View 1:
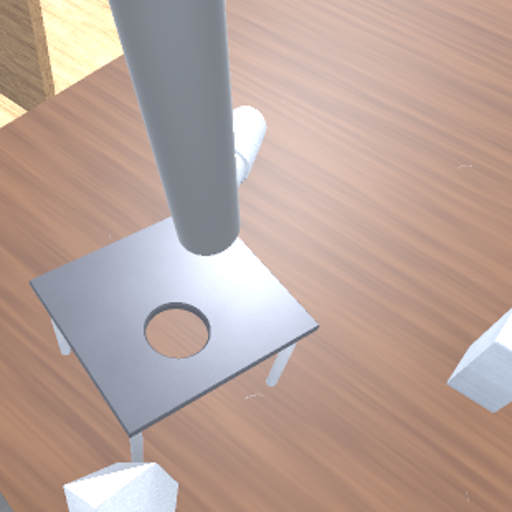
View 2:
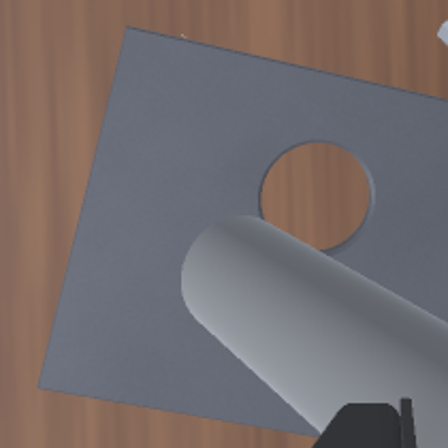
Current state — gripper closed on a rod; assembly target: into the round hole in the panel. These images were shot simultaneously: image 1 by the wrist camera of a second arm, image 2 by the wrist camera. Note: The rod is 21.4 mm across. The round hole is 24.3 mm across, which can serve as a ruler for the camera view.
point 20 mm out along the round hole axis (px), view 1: [180, 297]
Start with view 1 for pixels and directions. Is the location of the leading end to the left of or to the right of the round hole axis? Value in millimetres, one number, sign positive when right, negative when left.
6.5
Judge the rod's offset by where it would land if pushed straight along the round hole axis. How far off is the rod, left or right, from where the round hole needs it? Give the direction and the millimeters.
6.5 mm right
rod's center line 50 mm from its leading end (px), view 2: [358, 361]
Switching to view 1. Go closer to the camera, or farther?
Closer.
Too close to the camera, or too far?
Too far.
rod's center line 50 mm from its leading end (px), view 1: [187, 110]
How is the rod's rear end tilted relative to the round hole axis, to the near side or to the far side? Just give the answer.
near side
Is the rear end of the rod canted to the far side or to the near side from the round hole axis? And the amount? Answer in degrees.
near side, 14 degrees
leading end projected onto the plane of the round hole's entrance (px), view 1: [198, 292]
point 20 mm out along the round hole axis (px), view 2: [329, 219]
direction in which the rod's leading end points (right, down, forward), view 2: [-0.45, -0.01, 0.89]
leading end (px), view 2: [237, 273]
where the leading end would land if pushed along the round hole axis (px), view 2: [229, 230]
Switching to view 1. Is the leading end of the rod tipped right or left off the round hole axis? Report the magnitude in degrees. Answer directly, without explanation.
right, 11 degrees
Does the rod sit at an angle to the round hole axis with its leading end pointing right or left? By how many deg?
right, 11 degrees
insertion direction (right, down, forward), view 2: [-0.16, 0.00, 0.99]
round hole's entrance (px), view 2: [317, 198]
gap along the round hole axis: 34.9 mm
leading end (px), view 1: [208, 226]
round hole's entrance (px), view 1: [177, 329]
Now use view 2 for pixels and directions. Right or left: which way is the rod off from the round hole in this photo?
It's off to the left.
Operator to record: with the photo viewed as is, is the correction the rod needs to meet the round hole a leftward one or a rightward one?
Rightward
